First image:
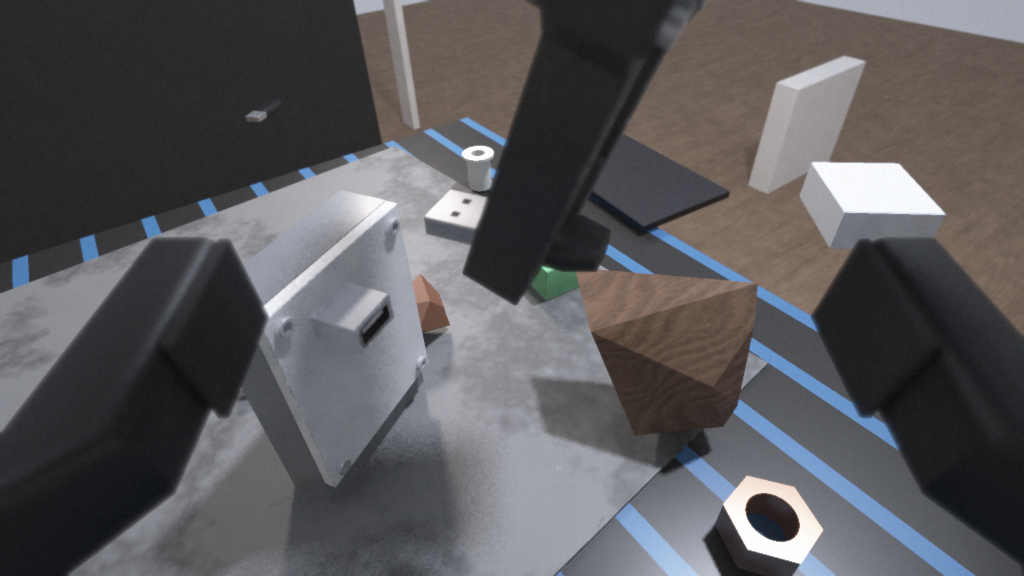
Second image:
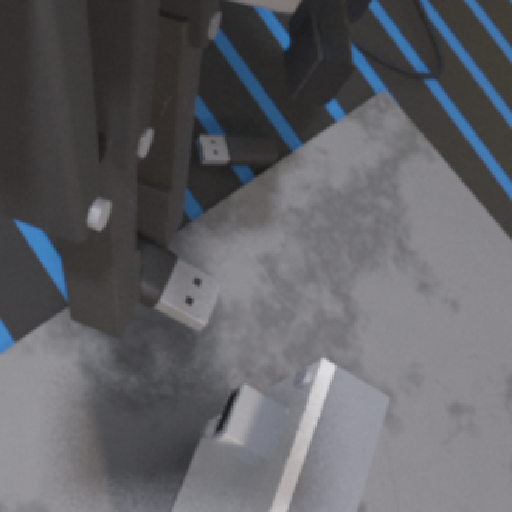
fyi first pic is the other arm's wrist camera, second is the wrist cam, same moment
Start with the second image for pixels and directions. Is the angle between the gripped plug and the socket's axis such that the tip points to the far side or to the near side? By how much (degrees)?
1° to the near side

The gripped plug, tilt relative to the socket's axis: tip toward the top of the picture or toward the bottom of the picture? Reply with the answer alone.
up

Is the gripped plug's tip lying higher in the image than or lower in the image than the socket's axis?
higher

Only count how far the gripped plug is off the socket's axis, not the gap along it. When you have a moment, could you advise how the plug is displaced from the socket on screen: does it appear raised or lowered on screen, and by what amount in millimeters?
Raised, 20.9 mm

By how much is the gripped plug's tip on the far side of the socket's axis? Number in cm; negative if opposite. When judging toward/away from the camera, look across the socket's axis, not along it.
-3.86

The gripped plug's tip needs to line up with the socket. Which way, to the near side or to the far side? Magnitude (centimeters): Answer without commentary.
3.86 cm to the far side
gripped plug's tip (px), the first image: (438, 211)
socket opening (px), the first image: (375, 324)
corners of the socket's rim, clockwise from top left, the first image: (386, 303), (390, 316), (364, 345), (360, 332)
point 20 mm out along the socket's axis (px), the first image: (436, 343)
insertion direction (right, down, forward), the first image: [-0.91, -0.24, 0.33]
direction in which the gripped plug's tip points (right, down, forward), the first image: [-0.92, -0.25, 0.30]
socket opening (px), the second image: (226, 412)
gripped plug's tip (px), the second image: (211, 307)
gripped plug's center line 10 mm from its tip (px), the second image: (173, 286)
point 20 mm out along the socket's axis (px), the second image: (165, 377)
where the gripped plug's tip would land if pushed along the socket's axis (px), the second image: (309, 365)
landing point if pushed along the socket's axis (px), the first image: (338, 188)
